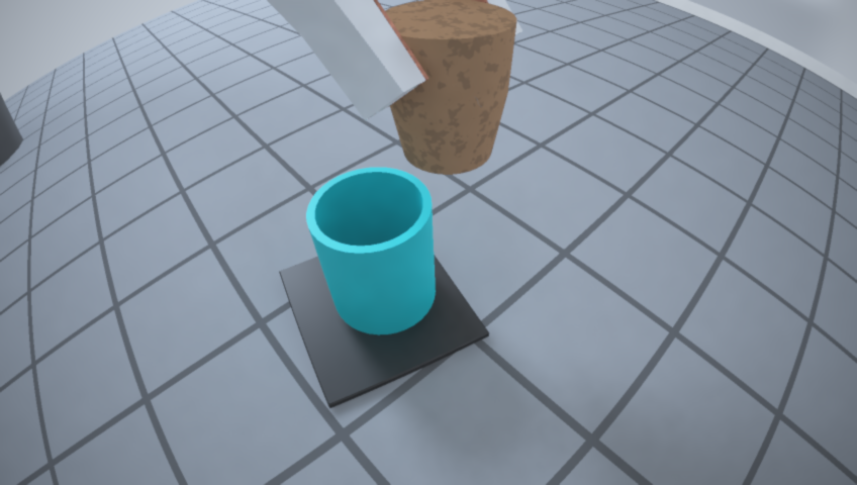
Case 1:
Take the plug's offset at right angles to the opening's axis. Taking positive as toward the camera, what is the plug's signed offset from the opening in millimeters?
-6.1 mm

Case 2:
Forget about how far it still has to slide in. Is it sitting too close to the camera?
No

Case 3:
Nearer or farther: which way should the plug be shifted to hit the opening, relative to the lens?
Nearer

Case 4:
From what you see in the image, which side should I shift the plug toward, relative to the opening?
The left
